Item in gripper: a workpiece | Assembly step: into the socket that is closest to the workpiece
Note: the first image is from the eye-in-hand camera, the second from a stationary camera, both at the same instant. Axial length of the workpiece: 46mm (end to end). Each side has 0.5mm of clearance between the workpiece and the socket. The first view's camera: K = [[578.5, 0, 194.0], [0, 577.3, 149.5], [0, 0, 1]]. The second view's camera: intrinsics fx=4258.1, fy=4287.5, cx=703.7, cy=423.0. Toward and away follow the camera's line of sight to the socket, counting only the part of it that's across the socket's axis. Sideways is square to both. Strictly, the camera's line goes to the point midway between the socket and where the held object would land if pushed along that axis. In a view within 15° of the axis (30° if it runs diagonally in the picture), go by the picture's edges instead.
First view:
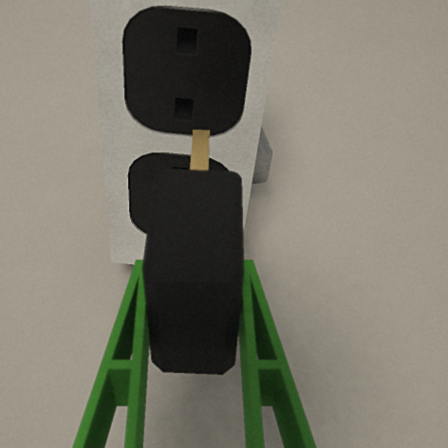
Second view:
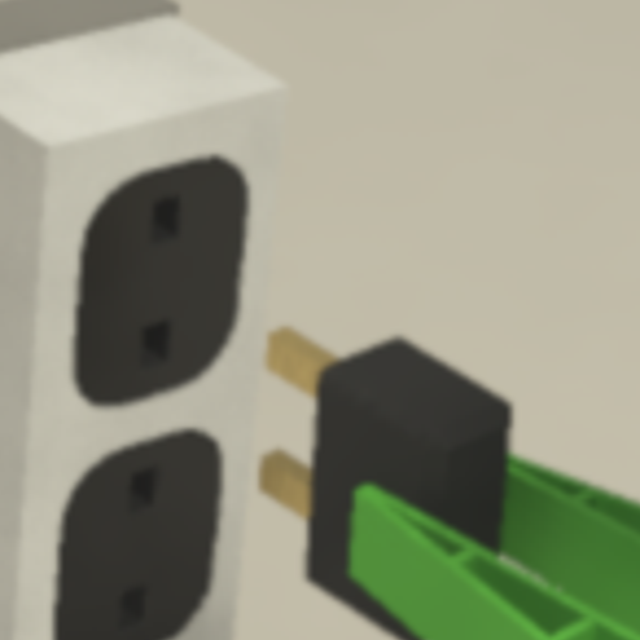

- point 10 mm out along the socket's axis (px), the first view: (181, 100)
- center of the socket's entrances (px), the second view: (161, 283)
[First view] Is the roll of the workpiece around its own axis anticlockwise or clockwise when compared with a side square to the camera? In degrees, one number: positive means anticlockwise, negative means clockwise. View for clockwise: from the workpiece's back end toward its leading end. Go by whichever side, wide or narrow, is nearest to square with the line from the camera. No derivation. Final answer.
2
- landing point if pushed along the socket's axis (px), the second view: (188, 351)
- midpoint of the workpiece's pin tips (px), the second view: (270, 407)
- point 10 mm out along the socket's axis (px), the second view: (200, 309)
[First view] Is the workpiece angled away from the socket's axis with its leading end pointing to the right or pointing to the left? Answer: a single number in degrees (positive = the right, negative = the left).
-3
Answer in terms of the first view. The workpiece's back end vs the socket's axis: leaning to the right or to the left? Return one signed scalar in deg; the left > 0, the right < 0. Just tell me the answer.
-3
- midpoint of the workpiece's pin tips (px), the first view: (200, 171)
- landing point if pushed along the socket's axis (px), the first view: (206, 119)
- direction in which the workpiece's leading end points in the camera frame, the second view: [-0.72, -0.41, 0.56]
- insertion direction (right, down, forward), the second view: [-0.69, -0.43, 0.59]
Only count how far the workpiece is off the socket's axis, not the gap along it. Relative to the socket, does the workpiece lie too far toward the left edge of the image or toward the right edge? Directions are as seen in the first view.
It lies too far toward the right edge.
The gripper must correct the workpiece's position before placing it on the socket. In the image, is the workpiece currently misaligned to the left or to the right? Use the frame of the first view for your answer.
To the right
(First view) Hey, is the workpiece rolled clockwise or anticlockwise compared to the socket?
anticlockwise
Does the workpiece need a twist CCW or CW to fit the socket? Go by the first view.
It needs a 3° twist CW.
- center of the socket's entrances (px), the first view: (185, 77)
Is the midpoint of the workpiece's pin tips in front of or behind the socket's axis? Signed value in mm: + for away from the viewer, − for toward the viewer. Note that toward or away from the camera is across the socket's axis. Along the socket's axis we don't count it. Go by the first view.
13.4
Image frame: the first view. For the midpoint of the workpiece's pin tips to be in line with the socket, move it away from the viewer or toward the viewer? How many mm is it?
toward, 13.4 mm
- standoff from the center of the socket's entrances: 20.7 mm
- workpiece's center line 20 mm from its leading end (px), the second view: (356, 461)
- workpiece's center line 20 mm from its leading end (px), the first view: (197, 231)
